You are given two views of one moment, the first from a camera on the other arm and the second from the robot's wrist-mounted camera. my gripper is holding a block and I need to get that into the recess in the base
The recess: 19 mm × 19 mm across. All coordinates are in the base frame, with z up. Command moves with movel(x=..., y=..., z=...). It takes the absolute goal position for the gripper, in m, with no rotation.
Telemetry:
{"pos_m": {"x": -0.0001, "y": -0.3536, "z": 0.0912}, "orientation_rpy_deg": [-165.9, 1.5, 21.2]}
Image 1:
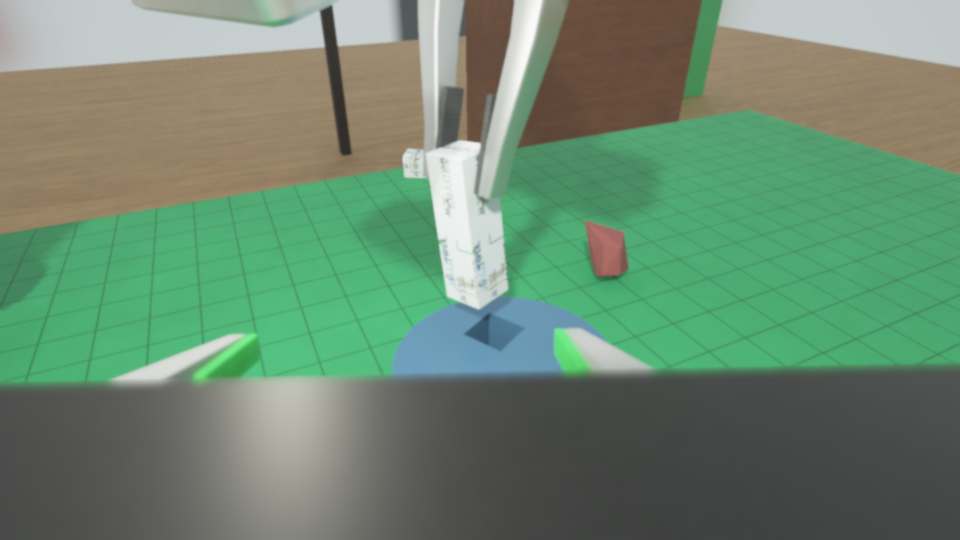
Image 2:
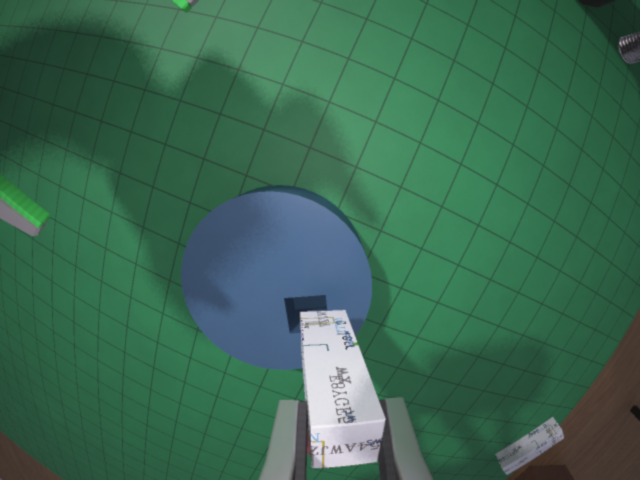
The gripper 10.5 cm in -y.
movel(x=-0.0001, y=-0.4586, z=0.0912)
